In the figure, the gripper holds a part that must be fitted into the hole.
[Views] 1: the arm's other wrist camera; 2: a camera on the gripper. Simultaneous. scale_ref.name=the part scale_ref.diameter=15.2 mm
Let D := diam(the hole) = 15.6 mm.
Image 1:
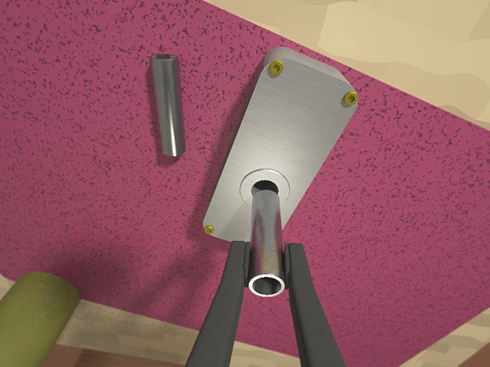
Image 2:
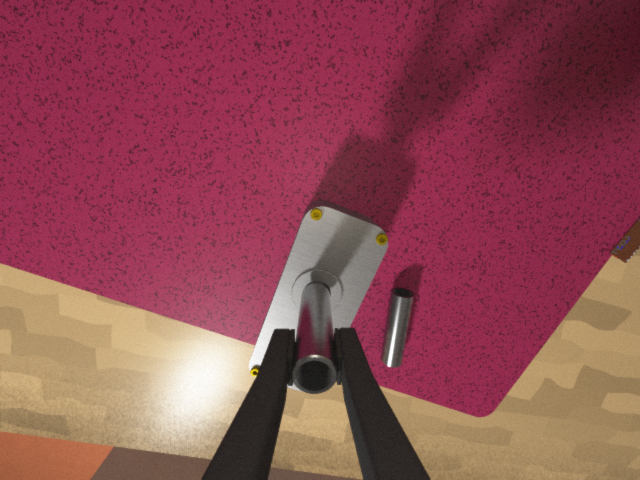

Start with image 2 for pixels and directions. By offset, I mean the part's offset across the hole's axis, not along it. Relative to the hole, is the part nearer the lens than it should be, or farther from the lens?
Nearer
